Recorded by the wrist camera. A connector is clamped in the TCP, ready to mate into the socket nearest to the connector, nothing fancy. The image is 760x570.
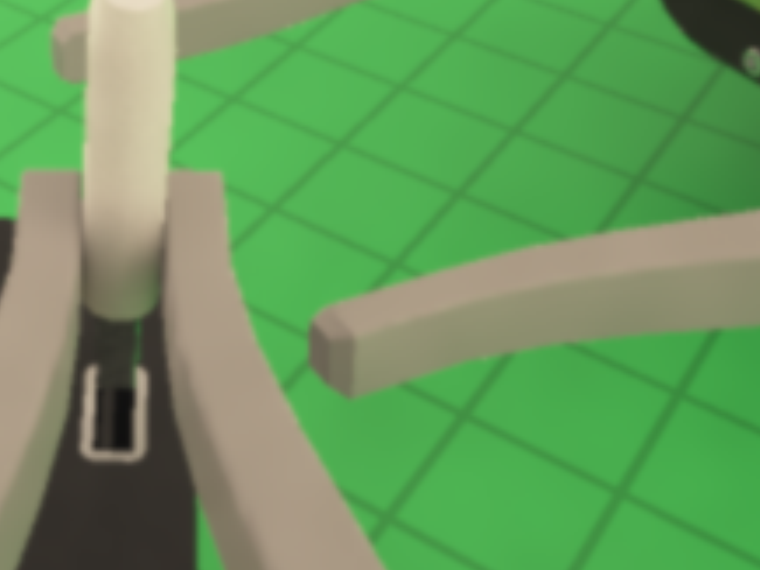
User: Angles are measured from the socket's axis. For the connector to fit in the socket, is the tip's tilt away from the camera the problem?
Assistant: Yes
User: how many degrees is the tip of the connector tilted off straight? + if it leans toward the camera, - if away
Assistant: -5°
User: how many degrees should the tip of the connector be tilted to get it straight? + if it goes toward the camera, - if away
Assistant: +5°
